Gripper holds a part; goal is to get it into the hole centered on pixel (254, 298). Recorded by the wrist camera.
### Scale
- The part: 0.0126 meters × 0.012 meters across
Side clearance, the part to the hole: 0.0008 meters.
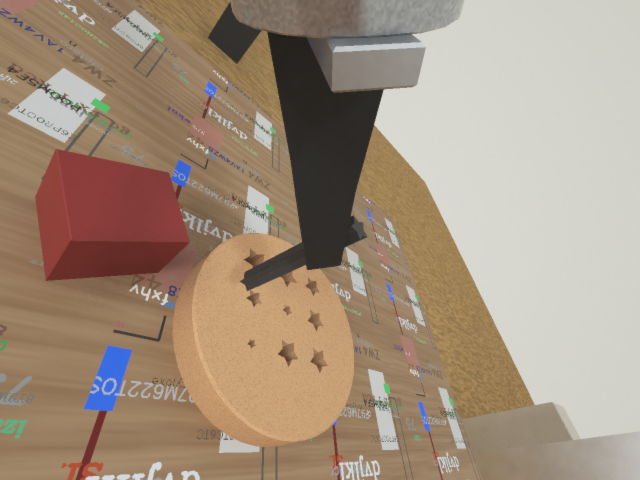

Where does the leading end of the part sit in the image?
(248, 281)
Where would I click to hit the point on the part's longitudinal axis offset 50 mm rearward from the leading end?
(302, 255)
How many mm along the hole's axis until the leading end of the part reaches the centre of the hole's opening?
40.8 mm
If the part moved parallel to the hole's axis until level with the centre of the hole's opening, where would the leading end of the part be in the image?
(213, 305)
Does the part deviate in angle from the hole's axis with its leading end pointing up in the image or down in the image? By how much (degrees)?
Up, 6°
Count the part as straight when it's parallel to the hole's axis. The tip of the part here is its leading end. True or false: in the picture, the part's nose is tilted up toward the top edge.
True
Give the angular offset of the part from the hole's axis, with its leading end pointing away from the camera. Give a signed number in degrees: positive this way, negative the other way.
6
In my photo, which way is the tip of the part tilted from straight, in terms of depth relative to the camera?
Away from the camera
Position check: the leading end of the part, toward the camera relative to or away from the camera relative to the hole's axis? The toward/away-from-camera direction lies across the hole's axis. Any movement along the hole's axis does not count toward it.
Toward
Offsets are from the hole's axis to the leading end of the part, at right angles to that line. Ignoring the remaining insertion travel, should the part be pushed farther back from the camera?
Yes.
